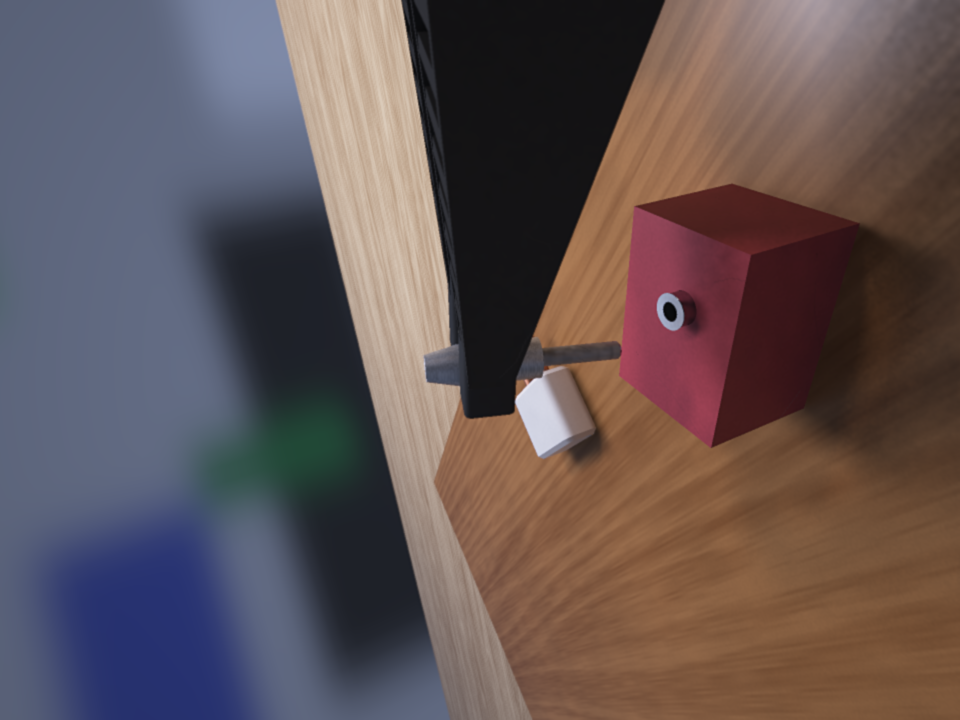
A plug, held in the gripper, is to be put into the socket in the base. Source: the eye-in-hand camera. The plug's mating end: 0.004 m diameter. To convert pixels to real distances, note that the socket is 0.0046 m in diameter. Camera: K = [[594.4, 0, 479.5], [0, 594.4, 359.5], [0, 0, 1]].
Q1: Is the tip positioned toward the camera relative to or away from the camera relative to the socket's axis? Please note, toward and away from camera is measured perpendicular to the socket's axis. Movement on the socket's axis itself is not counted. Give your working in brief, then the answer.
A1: Tip at [619, 349], socket at [670, 311]
Gap along the axis ≈ 12.9 mm
Pushed straight in, it lands at [666, 334]
Its miss has a component of 10.7 px away from the camera
Scale that way ≈ 2.9 px/mm
Offset = 10.7 / 2.9 = 3.7 mm
So: away
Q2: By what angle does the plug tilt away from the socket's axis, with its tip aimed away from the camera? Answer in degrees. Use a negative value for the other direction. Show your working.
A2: If it were straight, the plug would be seen about 57° from end-on
It's seen about 70° from end-on
Its tail end leans 70 - 57 = 13° away from the camera, so its tip points toward the camera
So: -13
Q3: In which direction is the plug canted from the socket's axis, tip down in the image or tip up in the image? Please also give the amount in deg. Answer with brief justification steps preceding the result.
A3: Tip at [619, 349]
30 mm back along its center line: [483, 362]
If it were straight, that would be at [497, 390]
The difference has a component of 30.3 px up in the image
At about 4.85 px/mm, that's 30.3 / 4.85 = 6.2 mm
Its tail end leans asin(6.2 / 30) = 12° that way, so its tip points down in the image
So: down, 12 degrees
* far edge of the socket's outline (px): [663, 314]
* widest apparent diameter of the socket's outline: 21 px
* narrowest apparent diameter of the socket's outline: 14 px
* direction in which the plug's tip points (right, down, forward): [0.99, -0.10, 0.12]
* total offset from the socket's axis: 5.8 mm
